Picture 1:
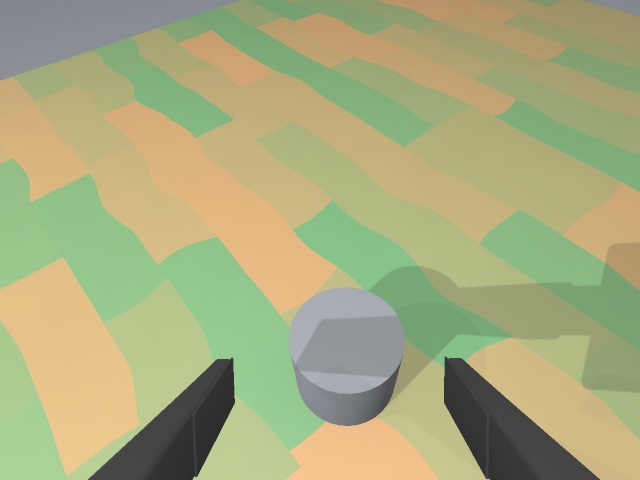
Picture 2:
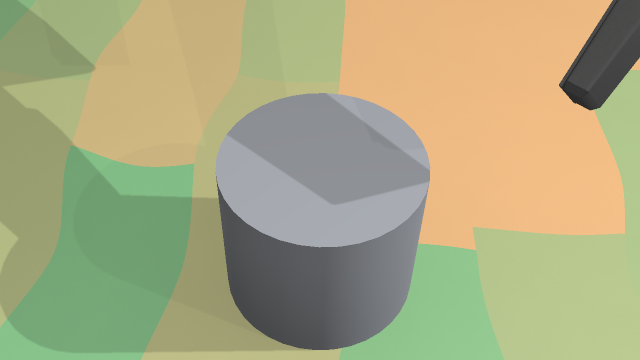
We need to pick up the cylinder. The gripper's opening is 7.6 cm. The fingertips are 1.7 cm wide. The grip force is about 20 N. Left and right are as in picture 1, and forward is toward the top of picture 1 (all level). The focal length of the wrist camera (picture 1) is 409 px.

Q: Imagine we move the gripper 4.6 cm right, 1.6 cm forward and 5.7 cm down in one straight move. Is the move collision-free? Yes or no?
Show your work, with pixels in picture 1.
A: Path of the gripper's tip: (338, 380) to (431, 392)
Height above the table: 7.4 cm to 1.6 cm
After 4.2 cm, a finger hits the cylinder at (308, 379).
Answer: No
